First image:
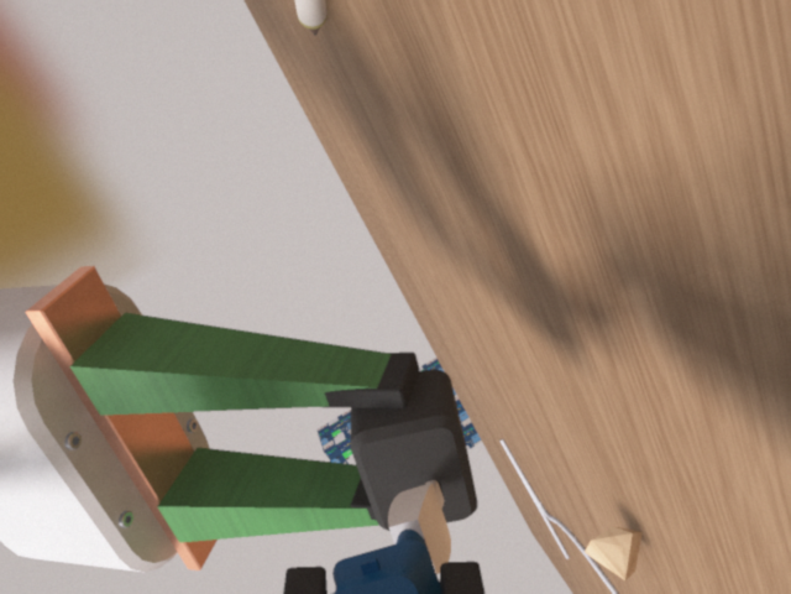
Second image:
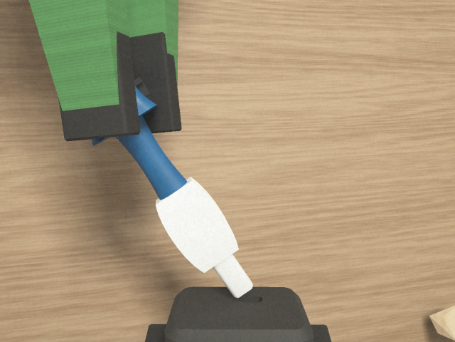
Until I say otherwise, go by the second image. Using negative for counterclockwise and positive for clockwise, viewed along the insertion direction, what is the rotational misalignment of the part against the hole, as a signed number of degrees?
-9°
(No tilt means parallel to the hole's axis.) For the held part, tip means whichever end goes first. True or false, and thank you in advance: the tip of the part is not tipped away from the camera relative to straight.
False
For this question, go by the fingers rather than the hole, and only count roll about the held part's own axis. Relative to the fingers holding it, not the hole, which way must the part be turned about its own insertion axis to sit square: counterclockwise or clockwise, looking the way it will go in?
Clockwise
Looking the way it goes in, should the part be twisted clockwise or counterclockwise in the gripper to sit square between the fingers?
It should be twisted clockwise in the gripper.
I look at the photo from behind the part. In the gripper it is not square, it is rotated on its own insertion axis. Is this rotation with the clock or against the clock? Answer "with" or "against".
against
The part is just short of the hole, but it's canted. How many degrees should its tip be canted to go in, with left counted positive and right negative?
+32°
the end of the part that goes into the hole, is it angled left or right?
right
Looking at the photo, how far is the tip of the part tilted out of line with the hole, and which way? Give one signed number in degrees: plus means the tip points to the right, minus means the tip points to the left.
32°
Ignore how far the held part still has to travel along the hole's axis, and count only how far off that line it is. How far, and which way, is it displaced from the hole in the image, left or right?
1.9 mm left
